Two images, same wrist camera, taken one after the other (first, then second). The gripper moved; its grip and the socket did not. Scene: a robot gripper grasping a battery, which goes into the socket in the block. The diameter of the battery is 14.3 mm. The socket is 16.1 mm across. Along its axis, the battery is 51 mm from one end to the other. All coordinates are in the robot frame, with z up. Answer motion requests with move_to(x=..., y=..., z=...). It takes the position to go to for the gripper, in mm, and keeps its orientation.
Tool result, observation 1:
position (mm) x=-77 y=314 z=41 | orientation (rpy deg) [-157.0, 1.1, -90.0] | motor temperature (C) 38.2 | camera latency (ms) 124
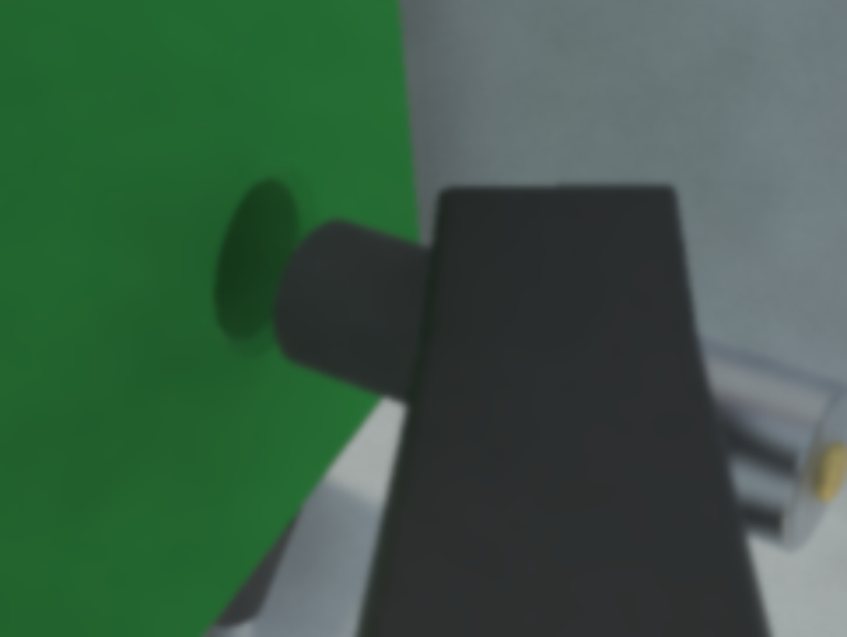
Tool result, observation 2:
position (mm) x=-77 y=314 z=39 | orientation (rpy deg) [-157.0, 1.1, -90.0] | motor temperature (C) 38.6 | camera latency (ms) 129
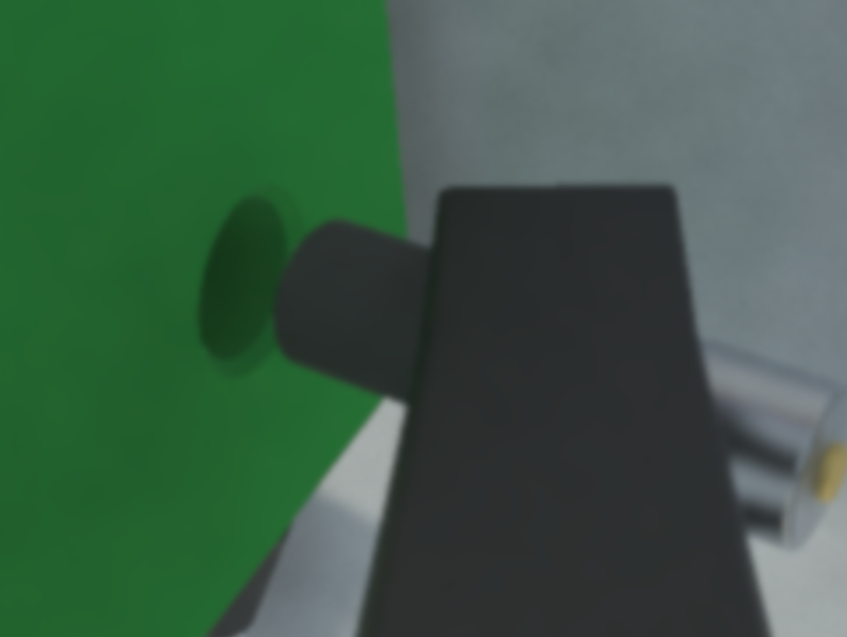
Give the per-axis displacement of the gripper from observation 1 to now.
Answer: x=0 y=0 z=-2

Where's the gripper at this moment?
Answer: x=-77 y=314 z=39
